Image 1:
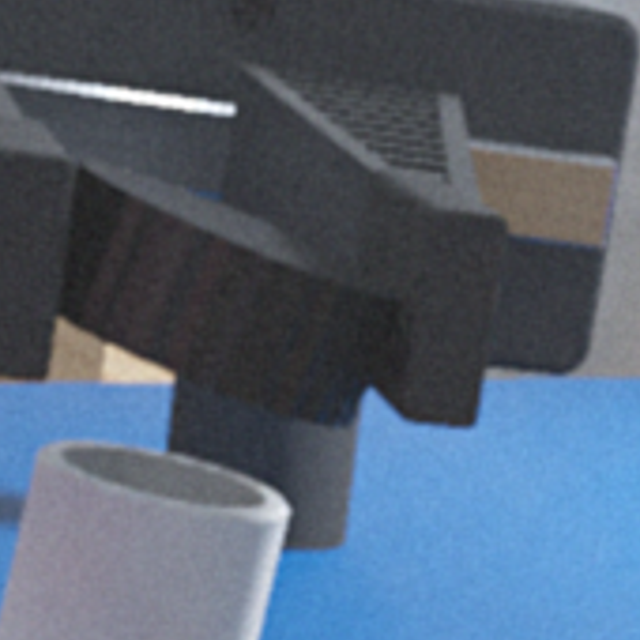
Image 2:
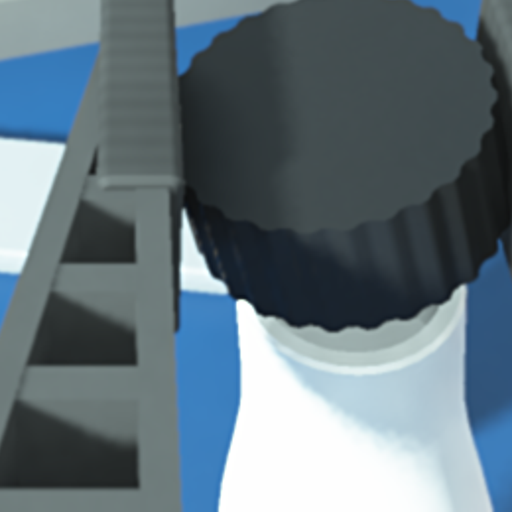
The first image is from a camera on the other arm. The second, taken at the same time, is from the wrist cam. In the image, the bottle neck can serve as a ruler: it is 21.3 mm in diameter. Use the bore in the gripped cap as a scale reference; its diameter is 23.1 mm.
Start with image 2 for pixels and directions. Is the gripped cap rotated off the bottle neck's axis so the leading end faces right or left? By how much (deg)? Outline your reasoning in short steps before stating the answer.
Leading end at (348, 195)
10 mm back along its center line: (327, 113)
If it were straight, that would be at (346, 111)
The difference has a component of 18.6 px left
At about 11.67 px/mm, that's 18.6 / 11.67 = 1.6 mm
Its back end leans asin(1.6 / 10) = 9° that way, so its leading end points right
Answer: right, 9°
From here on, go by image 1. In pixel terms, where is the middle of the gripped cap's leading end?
(191, 357)
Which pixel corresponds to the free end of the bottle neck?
(164, 476)
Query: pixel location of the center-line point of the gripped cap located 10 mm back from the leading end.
(238, 246)
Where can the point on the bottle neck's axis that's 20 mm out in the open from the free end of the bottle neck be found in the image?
(219, 244)
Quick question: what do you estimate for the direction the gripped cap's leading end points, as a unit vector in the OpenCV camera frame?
[-0.40, 0.90, 0.14]
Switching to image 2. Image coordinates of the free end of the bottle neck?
(349, 273)
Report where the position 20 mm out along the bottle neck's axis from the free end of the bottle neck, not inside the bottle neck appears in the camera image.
(345, 111)
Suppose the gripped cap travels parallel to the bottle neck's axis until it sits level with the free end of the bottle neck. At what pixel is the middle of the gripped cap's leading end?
(350, 275)
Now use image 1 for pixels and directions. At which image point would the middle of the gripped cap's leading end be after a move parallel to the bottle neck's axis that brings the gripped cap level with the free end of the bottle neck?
(163, 475)
